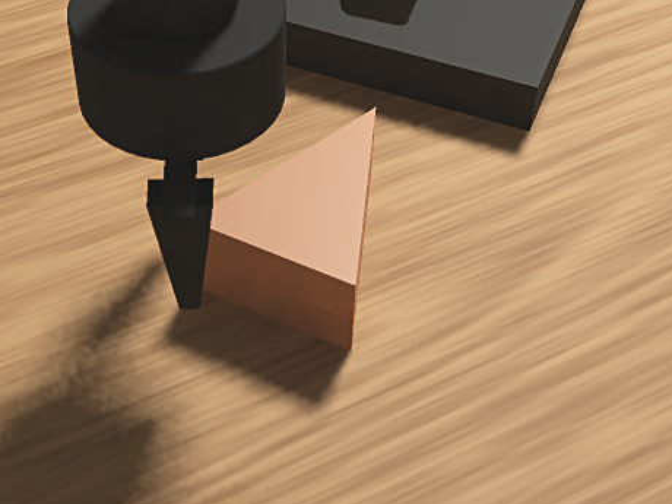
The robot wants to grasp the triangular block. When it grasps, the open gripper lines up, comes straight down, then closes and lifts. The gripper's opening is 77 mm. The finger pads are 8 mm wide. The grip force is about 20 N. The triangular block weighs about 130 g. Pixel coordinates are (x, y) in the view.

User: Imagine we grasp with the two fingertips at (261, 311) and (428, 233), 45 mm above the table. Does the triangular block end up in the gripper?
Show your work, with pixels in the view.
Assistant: Way in: clear.
Between the pads: nothing. They close 4 mm short of it.
Answer: No
